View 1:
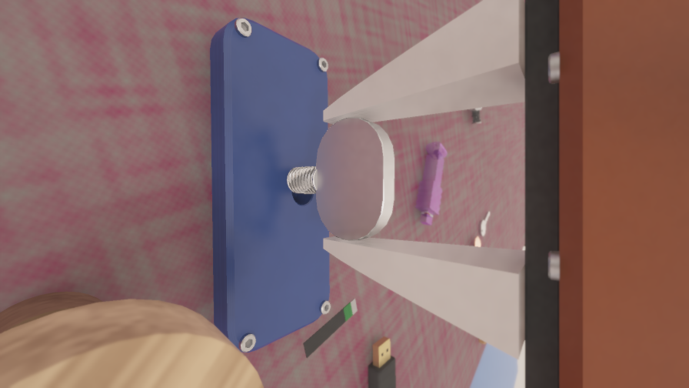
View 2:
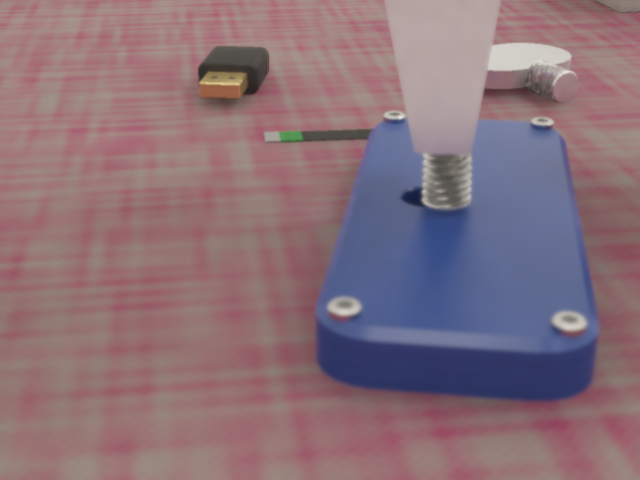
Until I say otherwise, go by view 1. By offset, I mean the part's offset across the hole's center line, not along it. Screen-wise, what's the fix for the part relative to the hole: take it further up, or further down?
Take it further down on the screen.
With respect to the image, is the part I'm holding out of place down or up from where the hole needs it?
up
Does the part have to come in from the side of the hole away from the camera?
No
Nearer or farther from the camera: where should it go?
farther
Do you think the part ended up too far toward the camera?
Yes
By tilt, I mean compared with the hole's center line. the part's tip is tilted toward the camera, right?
yes
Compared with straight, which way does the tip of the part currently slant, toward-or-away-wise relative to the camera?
Toward the camera
